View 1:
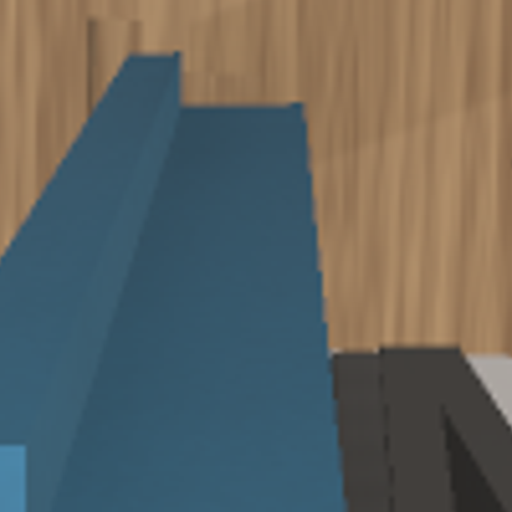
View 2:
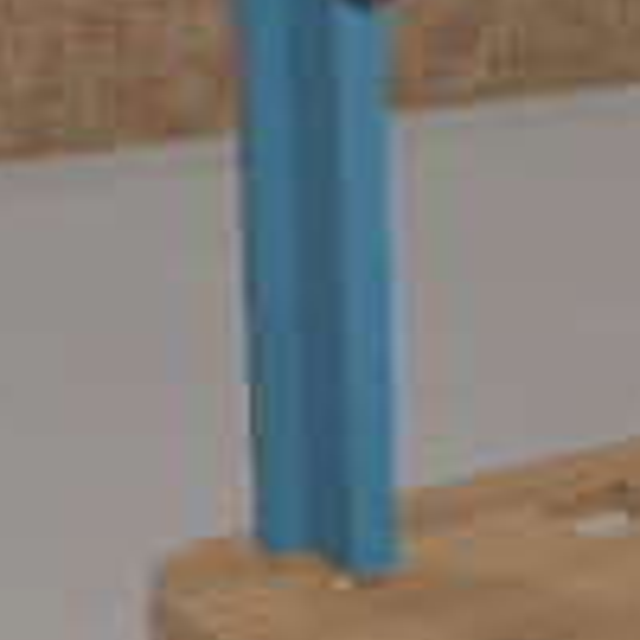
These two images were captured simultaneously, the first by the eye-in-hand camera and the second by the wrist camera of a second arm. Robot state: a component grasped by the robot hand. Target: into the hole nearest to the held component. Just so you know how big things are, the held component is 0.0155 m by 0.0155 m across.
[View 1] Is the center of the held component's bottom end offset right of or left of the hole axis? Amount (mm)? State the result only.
4.5 mm right
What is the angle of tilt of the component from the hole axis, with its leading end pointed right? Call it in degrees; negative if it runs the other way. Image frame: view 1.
-2.6
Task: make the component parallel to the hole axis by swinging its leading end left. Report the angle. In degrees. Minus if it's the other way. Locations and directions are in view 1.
-2.6
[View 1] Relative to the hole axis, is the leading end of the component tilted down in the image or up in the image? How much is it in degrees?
0.2° up
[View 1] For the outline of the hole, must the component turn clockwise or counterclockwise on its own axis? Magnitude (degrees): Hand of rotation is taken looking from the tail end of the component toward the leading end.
2.0° clockwise
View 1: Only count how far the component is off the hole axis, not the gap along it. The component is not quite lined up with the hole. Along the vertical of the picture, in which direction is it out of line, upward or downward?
Downward
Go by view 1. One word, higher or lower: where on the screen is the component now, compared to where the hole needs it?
lower
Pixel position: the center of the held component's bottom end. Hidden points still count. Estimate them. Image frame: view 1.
(217, 138)
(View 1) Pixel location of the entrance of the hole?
(172, 106)
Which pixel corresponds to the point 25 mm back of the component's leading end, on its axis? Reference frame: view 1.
(206, 201)
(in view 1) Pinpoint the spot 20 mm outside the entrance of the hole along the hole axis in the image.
(145, 147)
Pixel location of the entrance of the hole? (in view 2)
(339, 569)
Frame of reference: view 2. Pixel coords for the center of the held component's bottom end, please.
(341, 551)
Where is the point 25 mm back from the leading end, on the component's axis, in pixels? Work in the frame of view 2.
(335, 357)
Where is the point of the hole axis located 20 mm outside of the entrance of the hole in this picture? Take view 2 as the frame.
(331, 416)
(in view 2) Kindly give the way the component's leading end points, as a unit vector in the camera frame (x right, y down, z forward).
[0.00, 0.95, 0.32]
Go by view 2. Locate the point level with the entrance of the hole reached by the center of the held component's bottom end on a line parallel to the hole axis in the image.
(343, 583)
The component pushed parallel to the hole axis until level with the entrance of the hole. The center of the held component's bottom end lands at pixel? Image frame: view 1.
(221, 129)
